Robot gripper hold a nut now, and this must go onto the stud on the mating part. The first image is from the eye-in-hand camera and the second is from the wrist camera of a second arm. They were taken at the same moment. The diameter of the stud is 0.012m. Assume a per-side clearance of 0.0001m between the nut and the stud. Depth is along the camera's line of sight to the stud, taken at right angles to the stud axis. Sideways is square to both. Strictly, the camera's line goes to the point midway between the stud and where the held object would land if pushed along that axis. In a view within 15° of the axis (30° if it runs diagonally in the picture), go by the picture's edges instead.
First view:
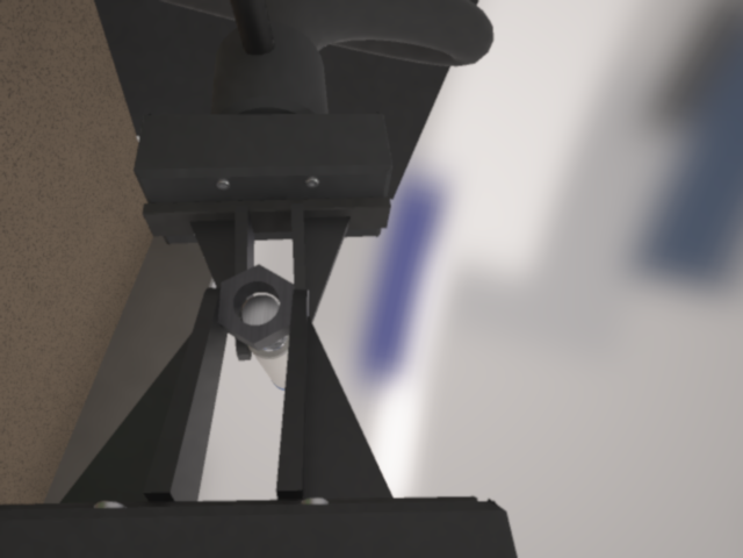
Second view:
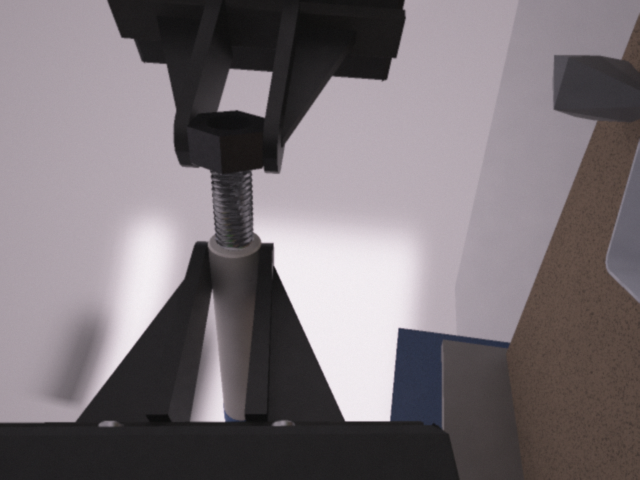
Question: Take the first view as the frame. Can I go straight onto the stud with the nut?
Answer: Yes. It's lined up and straight, so slide it straight on.

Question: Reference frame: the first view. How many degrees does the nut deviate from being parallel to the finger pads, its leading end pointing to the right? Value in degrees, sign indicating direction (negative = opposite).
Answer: -0.1
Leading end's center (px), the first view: [260, 313]
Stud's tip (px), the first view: [261, 313]
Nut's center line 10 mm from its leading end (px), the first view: [256, 303]
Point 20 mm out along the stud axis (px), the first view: [251, 291]
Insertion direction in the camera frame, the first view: [-0.08, 0.33, 0.94]
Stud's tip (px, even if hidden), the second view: [230, 159]
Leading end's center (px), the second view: [230, 158]
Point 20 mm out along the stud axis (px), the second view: [226, 84]
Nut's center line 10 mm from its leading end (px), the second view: [229, 123]
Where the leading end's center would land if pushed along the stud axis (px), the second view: [230, 159]
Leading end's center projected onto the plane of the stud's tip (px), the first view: [260, 313]
